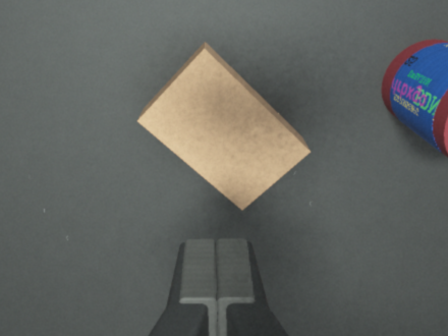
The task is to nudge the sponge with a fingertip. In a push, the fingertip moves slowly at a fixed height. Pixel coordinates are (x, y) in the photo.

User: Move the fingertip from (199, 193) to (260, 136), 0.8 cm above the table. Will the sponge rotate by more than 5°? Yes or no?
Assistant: Yes
